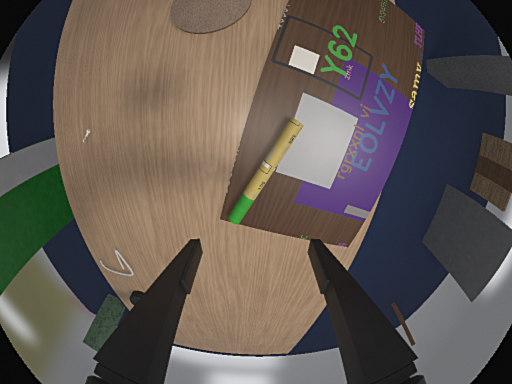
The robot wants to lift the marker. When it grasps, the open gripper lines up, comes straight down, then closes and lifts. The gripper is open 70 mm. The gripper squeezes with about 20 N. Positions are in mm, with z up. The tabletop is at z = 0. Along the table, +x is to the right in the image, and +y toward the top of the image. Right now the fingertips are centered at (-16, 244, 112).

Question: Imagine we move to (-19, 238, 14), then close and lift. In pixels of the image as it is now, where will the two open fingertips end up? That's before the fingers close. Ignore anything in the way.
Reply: (221, 191) and (283, 191)

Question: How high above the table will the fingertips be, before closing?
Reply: 14 mm

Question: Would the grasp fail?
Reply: Yes

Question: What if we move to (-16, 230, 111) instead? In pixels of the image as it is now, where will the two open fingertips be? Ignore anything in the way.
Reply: (204, 259) and (304, 259)

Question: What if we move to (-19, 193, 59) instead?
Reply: (219, 248) and (286, 248)
